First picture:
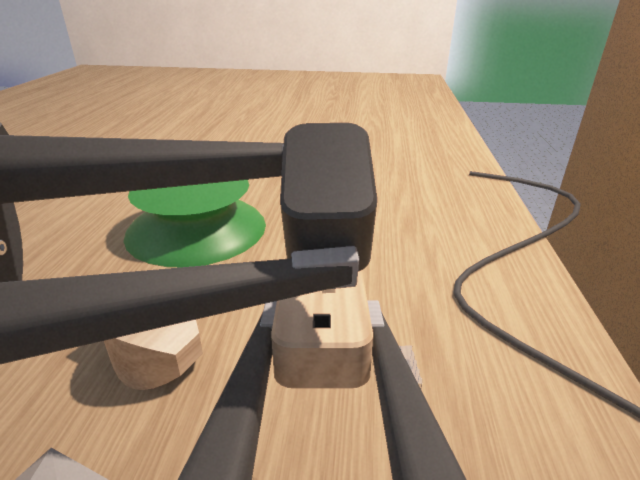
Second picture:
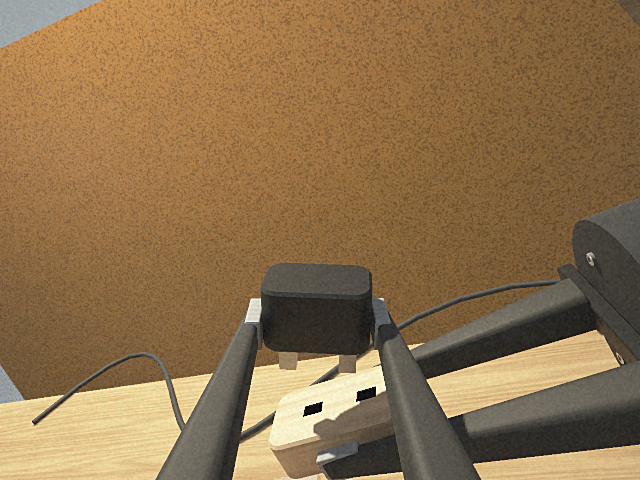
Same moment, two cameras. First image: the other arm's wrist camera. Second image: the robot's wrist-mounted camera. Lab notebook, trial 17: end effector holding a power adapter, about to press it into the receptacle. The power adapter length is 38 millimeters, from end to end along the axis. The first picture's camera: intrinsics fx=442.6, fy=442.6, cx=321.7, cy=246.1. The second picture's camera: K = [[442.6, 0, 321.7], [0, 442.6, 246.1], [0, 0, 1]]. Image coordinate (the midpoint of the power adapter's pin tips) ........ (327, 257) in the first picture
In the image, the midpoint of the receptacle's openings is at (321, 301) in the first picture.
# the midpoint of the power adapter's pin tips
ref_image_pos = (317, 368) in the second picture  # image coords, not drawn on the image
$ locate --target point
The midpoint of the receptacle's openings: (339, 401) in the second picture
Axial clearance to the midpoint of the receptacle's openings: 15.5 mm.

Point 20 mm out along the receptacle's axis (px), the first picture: (321, 247)
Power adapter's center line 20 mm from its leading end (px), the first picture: (327, 213)
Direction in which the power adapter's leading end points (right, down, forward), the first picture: [0.01, 0.64, 0.77]
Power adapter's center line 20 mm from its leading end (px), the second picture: (317, 323)
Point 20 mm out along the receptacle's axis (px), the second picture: (317, 361)
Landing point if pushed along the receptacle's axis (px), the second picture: (334, 399)
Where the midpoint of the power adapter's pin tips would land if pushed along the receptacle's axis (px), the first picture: (327, 298)

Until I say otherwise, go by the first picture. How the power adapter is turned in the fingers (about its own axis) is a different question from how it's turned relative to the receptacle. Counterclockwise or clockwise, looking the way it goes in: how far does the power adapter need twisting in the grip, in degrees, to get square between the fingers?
counterclockwise, 5 degrees

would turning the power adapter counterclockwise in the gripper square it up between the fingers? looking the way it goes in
yes

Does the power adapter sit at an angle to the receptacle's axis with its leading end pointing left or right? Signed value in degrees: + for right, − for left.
1

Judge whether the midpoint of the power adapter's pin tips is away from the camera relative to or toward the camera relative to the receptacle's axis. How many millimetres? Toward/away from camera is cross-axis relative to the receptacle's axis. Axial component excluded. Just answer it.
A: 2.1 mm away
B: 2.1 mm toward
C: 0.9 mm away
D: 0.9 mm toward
A

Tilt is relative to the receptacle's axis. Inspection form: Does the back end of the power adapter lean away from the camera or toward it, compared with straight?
The back end leans 25° toward the camera.

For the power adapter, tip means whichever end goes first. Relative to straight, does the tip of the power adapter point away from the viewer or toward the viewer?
away
